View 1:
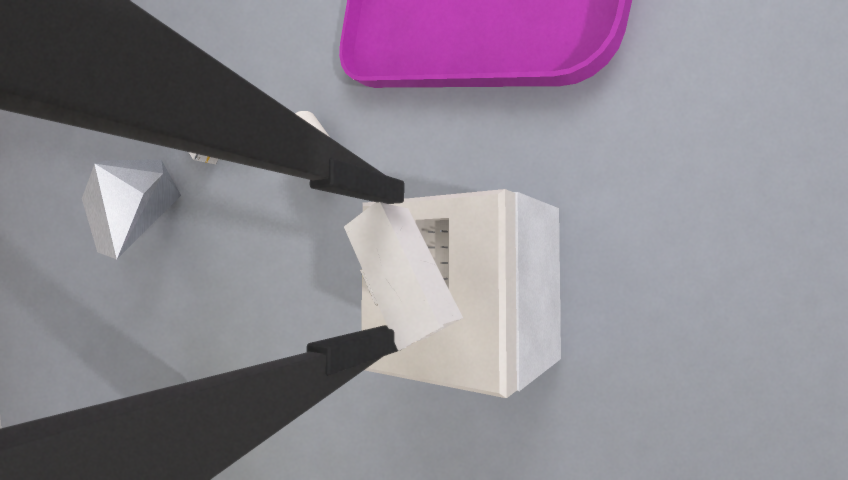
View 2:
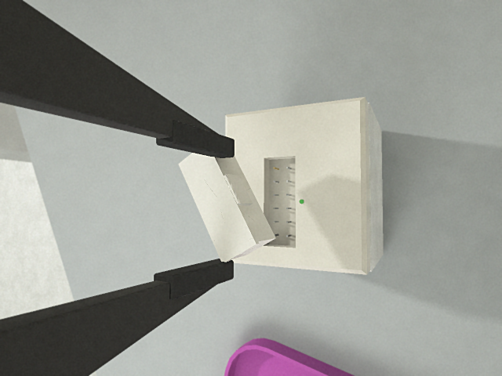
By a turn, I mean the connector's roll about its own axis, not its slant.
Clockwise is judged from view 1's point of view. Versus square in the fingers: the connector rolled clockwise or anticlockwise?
Anticlockwise

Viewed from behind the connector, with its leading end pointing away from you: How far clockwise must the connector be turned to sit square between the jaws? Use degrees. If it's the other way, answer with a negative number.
30

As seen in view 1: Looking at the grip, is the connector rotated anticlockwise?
Yes
